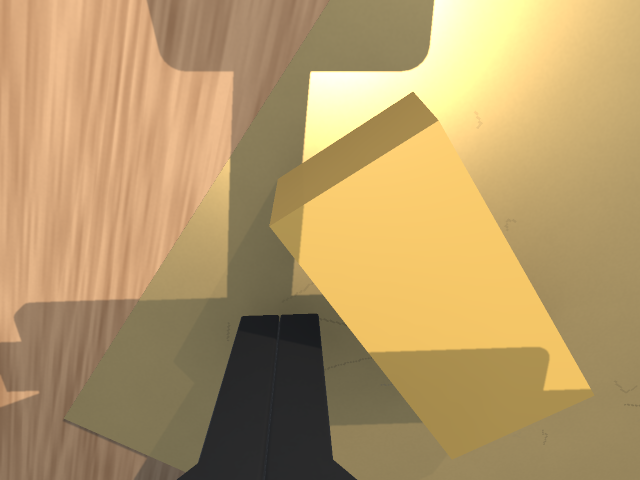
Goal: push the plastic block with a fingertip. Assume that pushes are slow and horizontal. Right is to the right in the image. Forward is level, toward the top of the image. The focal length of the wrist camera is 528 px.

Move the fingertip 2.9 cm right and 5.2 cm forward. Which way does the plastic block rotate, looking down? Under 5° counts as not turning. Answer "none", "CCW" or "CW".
CW

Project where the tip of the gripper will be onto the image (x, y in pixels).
(421, 138)
